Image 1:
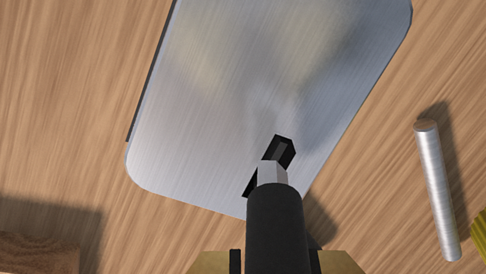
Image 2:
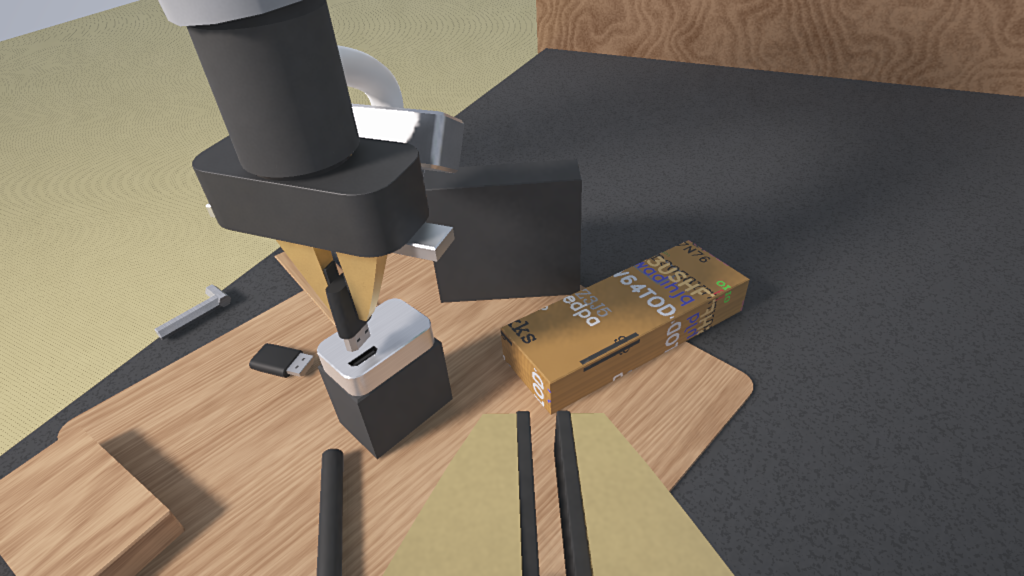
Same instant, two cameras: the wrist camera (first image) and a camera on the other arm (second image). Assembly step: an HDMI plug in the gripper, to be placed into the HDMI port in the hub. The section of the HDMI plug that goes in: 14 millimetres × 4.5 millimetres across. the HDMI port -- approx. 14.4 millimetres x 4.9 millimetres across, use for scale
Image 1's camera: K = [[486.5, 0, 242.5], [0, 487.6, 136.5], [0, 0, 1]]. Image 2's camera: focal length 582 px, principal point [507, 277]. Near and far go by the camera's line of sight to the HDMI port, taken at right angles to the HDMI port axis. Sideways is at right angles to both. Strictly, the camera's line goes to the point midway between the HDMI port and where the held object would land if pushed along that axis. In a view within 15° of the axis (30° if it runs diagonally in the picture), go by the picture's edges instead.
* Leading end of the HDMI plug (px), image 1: [271, 197]
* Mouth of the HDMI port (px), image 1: [270, 170]
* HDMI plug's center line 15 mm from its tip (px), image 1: [273, 267]
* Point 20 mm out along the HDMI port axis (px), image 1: [279, 260]
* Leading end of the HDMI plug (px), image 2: [360, 342]
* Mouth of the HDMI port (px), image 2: [364, 356]
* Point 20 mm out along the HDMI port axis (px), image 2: [353, 324]
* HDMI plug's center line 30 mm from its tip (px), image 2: [344, 286]
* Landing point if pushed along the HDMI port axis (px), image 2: [364, 355]
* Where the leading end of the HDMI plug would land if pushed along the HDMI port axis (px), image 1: [268, 165]
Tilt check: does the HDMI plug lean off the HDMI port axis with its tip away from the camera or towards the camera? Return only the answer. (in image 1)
Away
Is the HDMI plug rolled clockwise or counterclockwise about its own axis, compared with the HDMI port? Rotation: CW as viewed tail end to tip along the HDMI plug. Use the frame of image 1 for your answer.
Counterclockwise
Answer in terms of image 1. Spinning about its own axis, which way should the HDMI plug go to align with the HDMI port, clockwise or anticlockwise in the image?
It should go clockwise.
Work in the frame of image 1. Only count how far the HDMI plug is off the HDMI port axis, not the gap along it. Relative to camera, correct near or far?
Far
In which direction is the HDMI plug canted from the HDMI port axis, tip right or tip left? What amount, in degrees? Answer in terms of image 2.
Left, 1 deg
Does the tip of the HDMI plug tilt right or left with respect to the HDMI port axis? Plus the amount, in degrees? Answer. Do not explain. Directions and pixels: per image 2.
Left, 1 deg
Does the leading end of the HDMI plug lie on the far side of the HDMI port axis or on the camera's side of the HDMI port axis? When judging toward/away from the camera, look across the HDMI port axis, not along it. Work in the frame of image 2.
Far side
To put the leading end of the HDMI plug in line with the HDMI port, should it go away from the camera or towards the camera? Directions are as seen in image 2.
Towards
